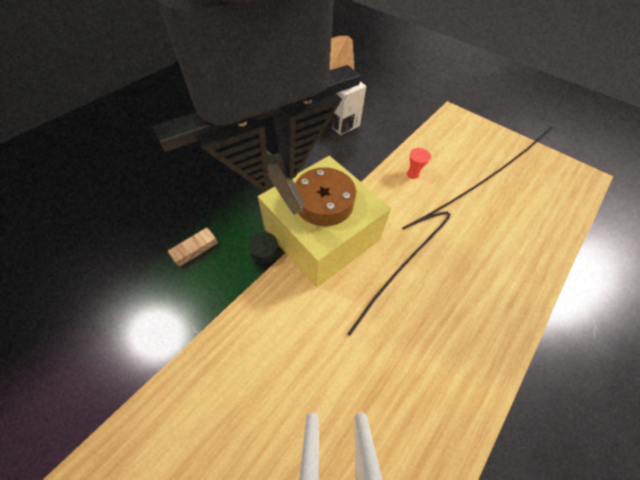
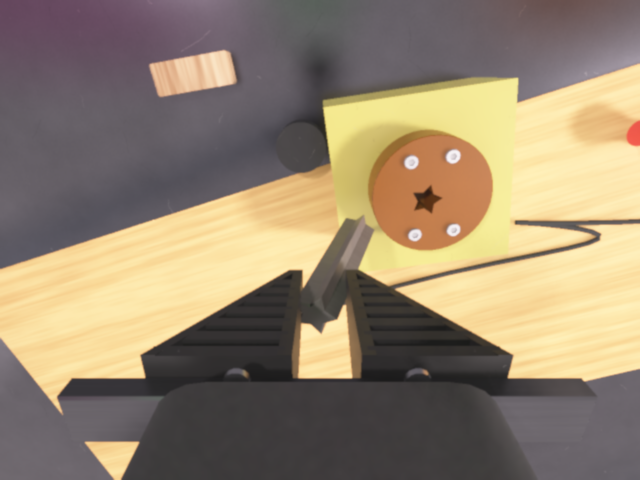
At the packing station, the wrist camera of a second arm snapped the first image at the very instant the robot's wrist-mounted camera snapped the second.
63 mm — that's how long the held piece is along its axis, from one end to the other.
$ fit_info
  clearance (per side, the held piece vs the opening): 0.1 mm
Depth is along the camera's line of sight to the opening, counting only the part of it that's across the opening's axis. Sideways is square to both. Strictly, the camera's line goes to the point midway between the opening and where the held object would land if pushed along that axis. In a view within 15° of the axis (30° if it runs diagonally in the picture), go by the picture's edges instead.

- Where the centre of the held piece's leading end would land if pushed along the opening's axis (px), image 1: [297, 214]
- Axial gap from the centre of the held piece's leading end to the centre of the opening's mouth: 8 mm
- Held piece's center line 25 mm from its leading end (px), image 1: [288, 191]

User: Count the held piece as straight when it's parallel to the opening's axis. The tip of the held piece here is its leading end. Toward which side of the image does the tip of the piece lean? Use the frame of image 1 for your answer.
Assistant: Right

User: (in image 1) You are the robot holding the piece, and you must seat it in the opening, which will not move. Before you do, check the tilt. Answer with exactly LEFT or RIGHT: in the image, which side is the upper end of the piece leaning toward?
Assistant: LEFT

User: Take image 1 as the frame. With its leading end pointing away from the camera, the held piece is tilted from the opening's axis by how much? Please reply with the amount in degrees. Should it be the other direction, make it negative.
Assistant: 12

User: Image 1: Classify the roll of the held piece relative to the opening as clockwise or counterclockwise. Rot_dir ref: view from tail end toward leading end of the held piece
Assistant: Clockwise

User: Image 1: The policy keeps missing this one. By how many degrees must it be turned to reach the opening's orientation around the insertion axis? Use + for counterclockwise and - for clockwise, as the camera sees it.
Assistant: 8°
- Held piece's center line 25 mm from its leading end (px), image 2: [344, 254]
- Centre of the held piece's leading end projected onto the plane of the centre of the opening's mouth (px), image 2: [357, 220]

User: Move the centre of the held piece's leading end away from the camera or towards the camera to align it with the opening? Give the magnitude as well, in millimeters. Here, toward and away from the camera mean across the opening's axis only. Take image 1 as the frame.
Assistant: Away, 24 mm

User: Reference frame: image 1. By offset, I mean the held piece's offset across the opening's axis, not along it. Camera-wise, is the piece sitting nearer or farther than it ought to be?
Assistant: nearer
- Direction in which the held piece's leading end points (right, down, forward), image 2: [0.29, -0.43, 0.85]
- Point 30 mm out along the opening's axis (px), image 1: [325, 164]
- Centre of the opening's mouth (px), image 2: [426, 200]
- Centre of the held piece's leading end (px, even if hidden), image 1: [297, 207]
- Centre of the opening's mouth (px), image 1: [323, 191]

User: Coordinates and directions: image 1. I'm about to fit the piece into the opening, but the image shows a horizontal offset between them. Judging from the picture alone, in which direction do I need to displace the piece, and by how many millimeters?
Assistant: Right, 21 mm.

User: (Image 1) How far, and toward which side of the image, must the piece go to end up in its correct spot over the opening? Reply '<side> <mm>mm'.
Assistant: right 21mm
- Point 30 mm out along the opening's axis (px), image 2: [447, 224]
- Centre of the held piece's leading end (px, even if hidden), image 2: [358, 227]
